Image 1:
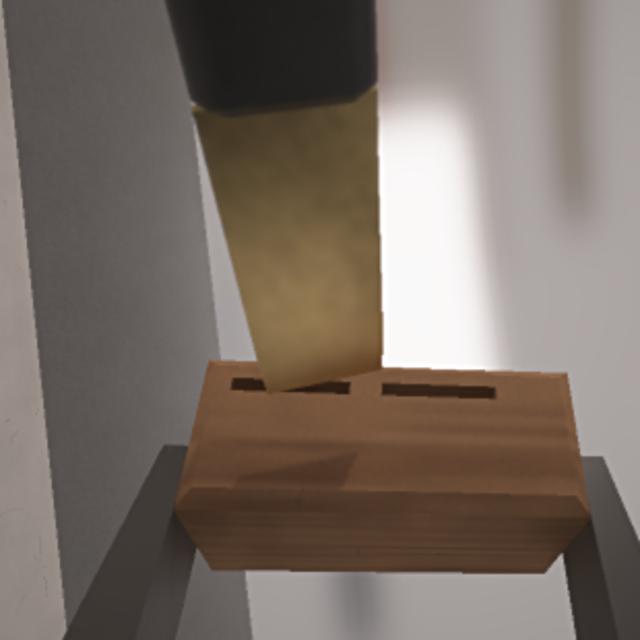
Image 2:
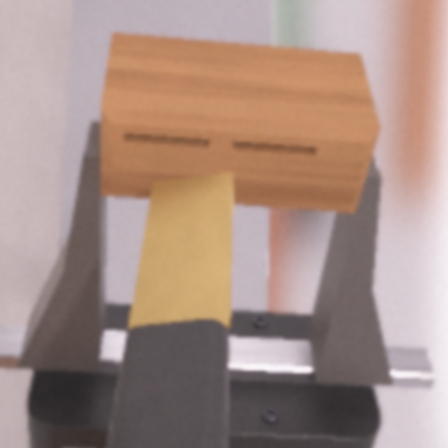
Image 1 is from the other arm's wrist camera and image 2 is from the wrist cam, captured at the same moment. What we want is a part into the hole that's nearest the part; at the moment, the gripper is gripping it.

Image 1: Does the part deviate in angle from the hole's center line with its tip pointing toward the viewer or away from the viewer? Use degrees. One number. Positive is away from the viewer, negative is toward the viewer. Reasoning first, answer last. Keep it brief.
Tip at (326, 380)
50 mm back along its center line: (281, 57)
If it were straight, that would be at (304, 86)
The difference has a component of 33.2 px away from the viewer
At about 6.66 px/mm, that's 33.2 / 6.66 = 5.0 mm
Its back end leans asin(5.0 / 50) = 6° that way, so its tip points toward the viewer
Answer: -6
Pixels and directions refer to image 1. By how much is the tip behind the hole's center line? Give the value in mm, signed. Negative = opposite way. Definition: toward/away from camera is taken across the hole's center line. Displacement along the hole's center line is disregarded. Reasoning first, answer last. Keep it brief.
Image 1: tip at (326, 380), hole at (291, 385)
Image 2: tip at (193, 178), hole at (166, 140)
Let g be the gap along the axis, d the offset away from image 1's camera, and s the offset to the right in image 1
s ≈ 5.3 mm
In image 1 it looks -0.1 mm out along the axis: 0.5 g + 0.86 d - 0.04 s = -0.1
In image 2 it looks 7.5 mm out along the axis: 0.6 g - 0.79 d - 0.16 s = 7.5
Solving: g = 8.0 mm, d = -4.5 mm
Answer: -4.5
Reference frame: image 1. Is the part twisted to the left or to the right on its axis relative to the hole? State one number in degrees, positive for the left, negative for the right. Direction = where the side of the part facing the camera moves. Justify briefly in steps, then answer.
Across its tip, its midline runs from (267, 392) to (382, 368)
Matched to the hole, that would run from (267, 379) to (384, 380)
So it's rolled about 16° to the right
Answer: -16
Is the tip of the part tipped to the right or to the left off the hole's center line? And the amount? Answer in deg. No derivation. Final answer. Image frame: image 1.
right, 2°
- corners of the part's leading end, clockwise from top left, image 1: (267, 391), (382, 366), (382, 369), (267, 394)
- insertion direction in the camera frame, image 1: [-0.09, 0.62, 0.78]
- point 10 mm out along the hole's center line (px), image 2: (164, 169)
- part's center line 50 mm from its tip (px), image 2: (176, 349)
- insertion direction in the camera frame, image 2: [-0.02, -0.72, 0.69]
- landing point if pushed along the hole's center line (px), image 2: (193, 154)
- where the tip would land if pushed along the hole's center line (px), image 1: (328, 406)
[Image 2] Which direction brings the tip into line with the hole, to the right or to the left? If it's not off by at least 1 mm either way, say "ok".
left
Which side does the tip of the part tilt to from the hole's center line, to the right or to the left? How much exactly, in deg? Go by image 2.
right, 3°
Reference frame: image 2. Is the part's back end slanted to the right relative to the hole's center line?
no
